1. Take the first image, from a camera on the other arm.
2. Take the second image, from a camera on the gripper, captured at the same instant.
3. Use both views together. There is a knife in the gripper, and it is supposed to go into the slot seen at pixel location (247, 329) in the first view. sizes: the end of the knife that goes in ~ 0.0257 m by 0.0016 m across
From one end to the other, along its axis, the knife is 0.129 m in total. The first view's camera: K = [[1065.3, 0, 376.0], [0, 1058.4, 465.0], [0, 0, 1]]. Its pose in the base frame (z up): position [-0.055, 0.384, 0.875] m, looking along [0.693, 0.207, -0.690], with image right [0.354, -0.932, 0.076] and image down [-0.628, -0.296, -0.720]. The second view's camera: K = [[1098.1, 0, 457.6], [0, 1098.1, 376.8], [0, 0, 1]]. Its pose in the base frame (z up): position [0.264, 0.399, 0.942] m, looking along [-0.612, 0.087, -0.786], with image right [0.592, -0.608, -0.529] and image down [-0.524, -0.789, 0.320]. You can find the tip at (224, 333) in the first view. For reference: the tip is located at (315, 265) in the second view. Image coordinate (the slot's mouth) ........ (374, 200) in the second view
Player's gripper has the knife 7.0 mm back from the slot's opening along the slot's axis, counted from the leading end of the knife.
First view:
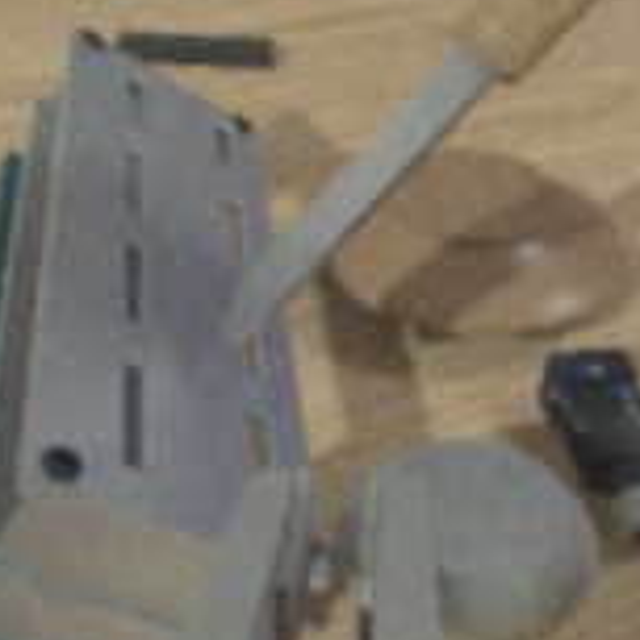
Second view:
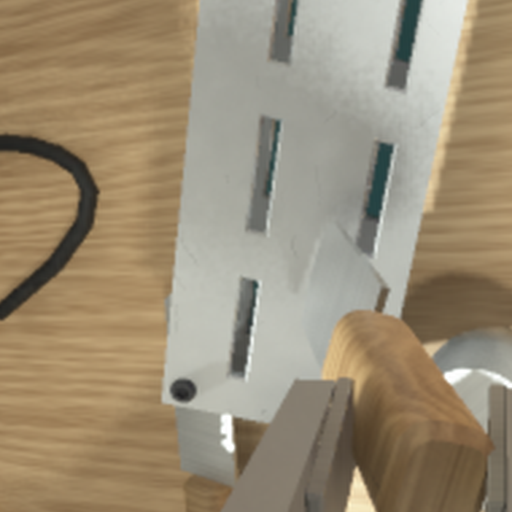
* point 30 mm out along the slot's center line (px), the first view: (323, 226)
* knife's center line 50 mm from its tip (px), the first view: (399, 144)
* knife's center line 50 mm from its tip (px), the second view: (347, 323)
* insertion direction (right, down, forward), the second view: [0.02, -0.49, 0.87]
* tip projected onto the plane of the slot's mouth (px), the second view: (319, 253)
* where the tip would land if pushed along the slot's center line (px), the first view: (206, 357)
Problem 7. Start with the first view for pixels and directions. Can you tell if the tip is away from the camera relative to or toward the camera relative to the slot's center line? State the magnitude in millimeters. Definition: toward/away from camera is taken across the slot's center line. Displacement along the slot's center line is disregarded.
toward, 19 mm
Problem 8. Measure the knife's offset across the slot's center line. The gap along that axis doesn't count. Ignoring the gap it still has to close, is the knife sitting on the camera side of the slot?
Yes
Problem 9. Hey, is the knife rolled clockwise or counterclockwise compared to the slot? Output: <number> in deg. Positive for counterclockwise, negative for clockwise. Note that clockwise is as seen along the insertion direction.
-7.0
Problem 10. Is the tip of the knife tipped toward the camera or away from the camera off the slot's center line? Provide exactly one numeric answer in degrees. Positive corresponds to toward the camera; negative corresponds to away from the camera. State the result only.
17.5
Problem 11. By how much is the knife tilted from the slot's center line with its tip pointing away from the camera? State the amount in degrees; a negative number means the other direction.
-17.5
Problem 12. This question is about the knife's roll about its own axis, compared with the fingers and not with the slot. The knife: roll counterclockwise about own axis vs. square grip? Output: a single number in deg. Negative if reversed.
-16.4
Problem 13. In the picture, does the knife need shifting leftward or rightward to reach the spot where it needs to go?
It needs shifting rightward.
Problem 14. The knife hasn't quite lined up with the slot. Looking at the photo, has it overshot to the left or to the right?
It has overshot to the left.
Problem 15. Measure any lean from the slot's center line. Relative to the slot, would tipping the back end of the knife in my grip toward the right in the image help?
No
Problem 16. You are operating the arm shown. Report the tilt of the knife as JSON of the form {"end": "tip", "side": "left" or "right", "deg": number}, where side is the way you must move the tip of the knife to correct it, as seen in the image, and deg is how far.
{"end": "tip", "side": "right", "deg": 6.6}
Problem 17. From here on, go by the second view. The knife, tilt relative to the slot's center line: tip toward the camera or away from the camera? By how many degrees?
away, 14.7 degrees
